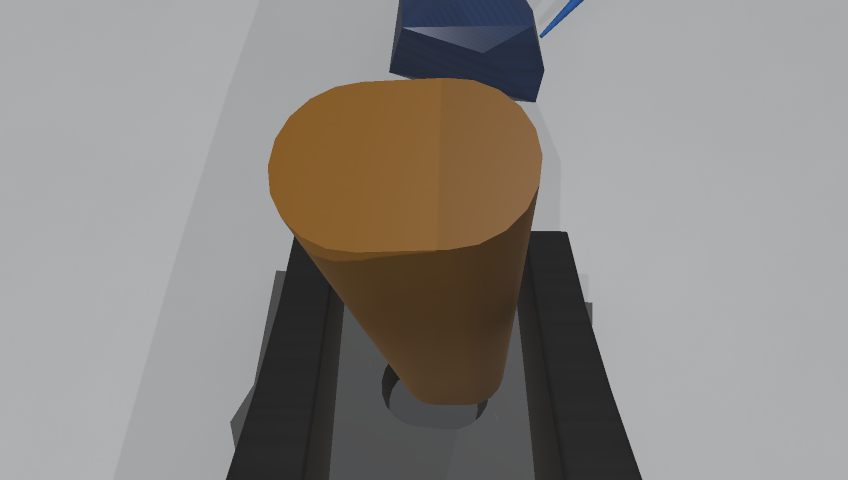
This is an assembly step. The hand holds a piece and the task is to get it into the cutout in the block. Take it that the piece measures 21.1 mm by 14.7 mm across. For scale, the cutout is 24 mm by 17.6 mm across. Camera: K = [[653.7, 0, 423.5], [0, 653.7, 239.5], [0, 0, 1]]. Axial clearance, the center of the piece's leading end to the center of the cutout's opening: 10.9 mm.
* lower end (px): (452, 368)
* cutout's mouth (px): (435, 386)
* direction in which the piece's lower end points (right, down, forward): [0.08, 0.36, 0.93]
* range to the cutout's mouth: 14.9 cm
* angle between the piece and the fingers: 69 degrees
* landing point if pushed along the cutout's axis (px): (450, 376)

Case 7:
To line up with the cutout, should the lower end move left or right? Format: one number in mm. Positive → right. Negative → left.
-3.4

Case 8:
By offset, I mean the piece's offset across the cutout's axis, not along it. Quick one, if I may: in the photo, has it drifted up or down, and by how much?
Up, 2.2 mm

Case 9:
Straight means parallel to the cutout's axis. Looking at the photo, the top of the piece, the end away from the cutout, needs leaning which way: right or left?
right

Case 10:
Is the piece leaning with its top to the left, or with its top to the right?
Top to the left

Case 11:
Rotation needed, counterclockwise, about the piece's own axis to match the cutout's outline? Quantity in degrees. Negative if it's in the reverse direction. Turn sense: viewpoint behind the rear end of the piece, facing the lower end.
-6

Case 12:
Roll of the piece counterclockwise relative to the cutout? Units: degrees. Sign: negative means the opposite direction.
6

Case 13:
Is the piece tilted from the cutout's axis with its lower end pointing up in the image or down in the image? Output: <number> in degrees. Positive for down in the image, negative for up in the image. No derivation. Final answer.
0
